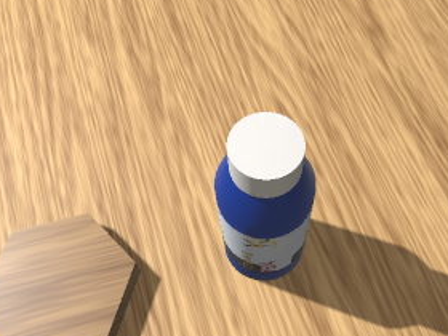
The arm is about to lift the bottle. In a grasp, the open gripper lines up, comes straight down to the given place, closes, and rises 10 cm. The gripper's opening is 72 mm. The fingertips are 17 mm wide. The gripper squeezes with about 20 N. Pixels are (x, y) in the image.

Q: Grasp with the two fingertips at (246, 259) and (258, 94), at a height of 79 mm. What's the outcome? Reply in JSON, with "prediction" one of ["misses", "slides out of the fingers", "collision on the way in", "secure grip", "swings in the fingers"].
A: {"prediction": "secure grip"}
